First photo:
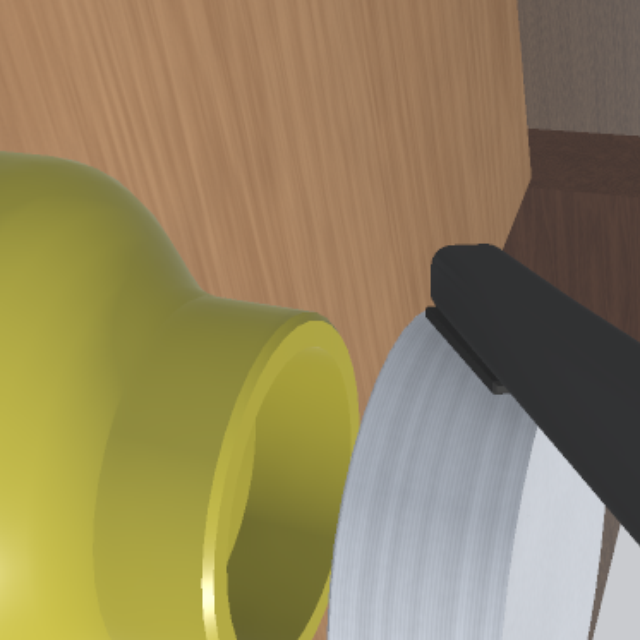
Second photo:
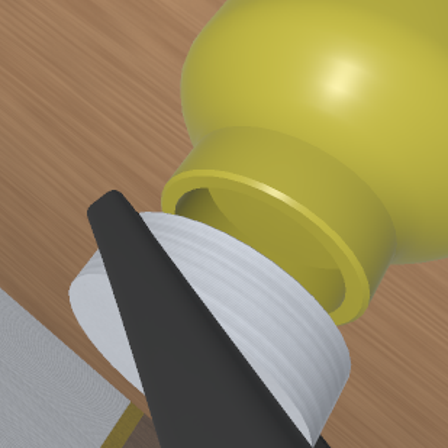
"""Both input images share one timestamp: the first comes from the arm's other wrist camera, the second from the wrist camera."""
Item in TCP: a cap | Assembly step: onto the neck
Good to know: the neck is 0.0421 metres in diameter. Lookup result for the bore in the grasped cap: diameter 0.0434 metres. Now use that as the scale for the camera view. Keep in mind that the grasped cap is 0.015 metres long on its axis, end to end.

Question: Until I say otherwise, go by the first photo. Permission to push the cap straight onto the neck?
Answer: Yes. It's lined up and straight, so guide it straight on.
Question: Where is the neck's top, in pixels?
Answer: [295, 502]
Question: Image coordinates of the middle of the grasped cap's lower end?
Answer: [409, 528]
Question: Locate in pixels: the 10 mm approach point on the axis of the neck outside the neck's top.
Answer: [382, 523]
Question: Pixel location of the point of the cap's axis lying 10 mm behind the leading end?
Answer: [505, 551]
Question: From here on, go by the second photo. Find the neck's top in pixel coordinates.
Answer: [253, 253]
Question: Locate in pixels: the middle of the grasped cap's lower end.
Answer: [220, 303]
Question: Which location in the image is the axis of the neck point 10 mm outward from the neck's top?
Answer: [228, 291]
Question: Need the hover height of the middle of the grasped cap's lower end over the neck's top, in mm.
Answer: 13
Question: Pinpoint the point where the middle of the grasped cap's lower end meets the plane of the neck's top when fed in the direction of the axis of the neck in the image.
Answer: [253, 253]
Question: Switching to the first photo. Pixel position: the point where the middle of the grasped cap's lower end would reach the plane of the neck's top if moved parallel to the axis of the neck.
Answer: [295, 501]
